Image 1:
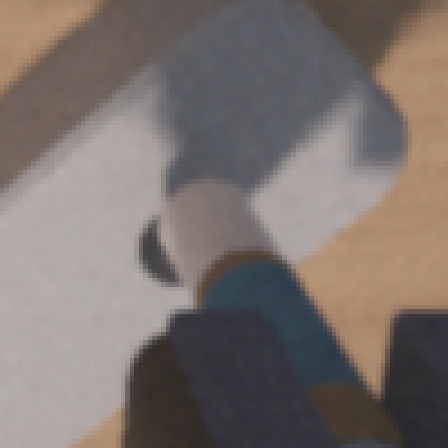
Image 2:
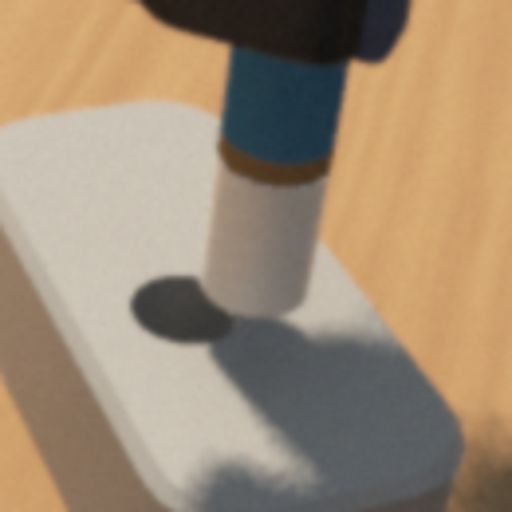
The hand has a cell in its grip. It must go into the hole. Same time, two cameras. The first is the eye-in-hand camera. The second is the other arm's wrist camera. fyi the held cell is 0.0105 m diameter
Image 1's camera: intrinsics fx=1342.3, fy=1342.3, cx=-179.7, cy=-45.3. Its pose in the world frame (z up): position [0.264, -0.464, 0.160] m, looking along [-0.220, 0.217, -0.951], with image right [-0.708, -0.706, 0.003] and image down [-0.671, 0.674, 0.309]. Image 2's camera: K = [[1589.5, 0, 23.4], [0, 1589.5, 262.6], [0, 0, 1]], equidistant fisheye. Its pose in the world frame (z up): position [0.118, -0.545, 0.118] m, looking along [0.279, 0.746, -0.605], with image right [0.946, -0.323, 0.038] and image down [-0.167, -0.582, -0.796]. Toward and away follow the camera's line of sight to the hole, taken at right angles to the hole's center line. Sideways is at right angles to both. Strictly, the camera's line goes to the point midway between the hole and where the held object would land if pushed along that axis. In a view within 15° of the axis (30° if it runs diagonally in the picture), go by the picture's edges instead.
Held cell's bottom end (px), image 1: [205, 220]
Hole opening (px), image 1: [184, 246]
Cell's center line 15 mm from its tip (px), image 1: [246, 293]
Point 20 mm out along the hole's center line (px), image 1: [235, 347]
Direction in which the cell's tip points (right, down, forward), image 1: [-0.01, -0.30, 0.95]
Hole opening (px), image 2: [185, 309]
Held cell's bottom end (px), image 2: [253, 286]
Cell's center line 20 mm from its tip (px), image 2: [282, 107]
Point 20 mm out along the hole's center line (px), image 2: [207, 137]
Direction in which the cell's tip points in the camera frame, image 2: [-0.04, 0.79, 0.61]
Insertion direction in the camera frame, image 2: [-0.04, 0.80, 0.60]
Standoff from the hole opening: 5.6 mm
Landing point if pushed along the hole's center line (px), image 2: [246, 331]
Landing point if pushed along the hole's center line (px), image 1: [191, 196]
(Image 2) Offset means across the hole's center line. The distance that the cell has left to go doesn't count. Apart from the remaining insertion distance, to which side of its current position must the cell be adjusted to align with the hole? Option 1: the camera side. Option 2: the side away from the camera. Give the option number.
2
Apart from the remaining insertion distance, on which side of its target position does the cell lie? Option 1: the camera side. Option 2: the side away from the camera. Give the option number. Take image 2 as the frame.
1
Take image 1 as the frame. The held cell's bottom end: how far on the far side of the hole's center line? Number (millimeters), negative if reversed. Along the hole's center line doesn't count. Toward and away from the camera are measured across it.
-5.6
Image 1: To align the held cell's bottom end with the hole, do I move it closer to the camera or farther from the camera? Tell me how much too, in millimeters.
Farther, 5.6 mm
